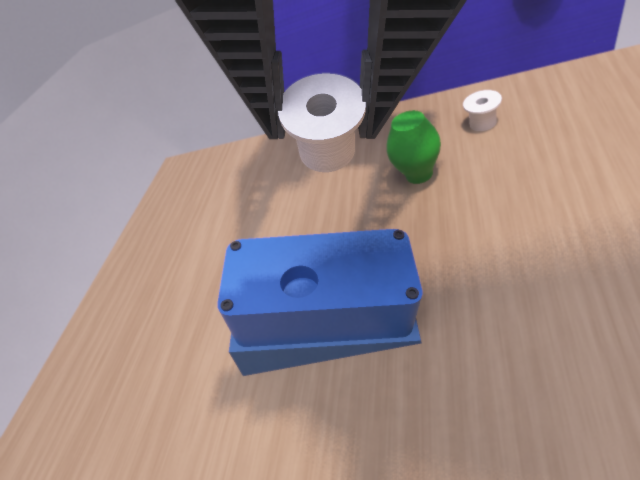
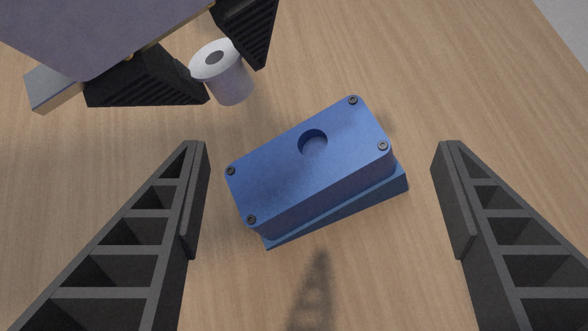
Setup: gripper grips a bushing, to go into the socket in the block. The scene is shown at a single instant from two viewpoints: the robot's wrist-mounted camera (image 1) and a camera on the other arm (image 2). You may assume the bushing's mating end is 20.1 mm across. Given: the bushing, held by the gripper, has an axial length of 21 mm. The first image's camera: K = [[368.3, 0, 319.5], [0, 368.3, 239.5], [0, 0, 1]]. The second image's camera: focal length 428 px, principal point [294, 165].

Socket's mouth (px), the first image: [299, 281]
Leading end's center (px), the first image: [327, 149]
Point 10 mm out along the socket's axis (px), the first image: [297, 270]
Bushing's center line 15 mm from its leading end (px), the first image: [323, 119]
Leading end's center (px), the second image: [235, 90]
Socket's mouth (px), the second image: [312, 142]
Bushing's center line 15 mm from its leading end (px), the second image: [220, 67]
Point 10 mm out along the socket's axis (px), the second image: [308, 136]
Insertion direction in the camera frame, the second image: [0.29, 0.38, 0.88]
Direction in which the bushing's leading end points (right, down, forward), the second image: [0.35, 0.58, 0.73]
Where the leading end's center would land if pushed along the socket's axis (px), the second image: [287, 157]
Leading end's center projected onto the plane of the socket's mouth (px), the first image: [334, 278]
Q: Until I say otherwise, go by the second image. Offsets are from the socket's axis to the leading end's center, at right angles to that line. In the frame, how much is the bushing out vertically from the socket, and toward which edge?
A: 8.2 mm, toward the bottom edge
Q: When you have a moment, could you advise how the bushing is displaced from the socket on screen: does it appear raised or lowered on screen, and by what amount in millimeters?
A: Lowered, 8.2 mm
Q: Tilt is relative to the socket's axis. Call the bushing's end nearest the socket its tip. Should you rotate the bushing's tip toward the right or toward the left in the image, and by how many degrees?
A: Toward the left, 4°
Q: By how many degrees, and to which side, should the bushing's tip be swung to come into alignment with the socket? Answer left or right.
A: 4 degrees, left
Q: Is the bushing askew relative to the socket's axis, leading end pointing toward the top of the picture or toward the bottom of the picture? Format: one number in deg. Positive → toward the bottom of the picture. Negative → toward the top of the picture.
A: 14
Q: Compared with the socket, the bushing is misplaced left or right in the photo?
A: Left
